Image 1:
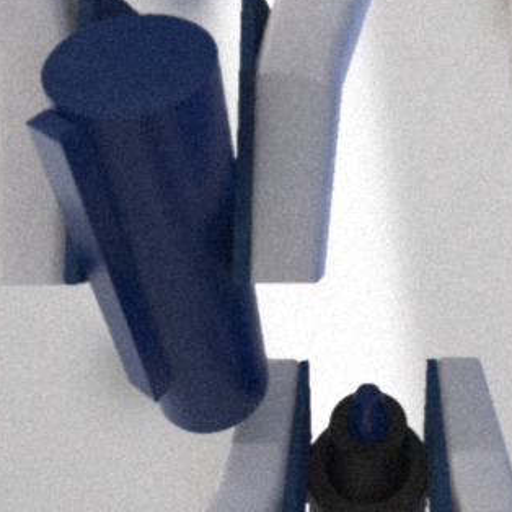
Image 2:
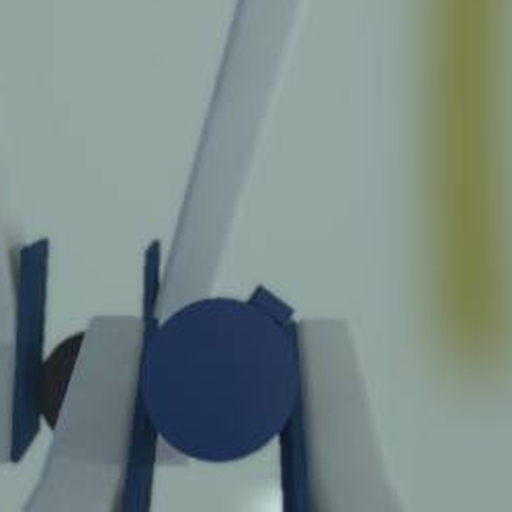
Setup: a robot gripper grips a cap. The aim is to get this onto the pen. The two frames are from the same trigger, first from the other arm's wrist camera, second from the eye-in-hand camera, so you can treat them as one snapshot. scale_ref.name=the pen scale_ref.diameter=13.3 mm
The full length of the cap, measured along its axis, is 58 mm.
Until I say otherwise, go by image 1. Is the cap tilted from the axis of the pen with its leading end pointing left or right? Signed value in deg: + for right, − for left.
1

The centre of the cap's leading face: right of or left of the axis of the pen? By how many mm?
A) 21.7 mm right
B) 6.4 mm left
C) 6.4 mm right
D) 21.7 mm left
D

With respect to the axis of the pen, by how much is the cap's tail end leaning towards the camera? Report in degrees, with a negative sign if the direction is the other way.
7

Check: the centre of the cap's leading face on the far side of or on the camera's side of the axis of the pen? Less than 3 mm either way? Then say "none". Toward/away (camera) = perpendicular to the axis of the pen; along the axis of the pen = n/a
far side

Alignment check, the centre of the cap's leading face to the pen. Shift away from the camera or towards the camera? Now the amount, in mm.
5.0 mm towards

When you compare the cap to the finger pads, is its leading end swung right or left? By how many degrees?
0 degrees
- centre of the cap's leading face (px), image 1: (213, 381)
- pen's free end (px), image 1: (368, 393)
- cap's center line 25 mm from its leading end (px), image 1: (186, 275)
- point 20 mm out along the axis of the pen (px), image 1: (368, 297)
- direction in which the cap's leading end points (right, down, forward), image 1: [-0.03, 0.74, 0.67]
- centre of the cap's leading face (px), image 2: (219, 407)
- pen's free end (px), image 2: (78, 395)
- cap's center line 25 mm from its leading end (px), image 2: (219, 397)
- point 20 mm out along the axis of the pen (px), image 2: (57, 405)
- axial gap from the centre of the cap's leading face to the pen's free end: 1.1 mm
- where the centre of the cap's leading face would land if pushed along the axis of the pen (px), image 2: (219, 406)
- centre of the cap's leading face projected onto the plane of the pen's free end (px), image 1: (214, 385)

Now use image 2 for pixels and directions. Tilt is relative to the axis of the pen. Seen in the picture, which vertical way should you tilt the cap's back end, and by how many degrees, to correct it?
Down, 7°

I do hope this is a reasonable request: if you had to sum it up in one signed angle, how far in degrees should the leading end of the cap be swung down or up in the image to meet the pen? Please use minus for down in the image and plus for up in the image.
+7°
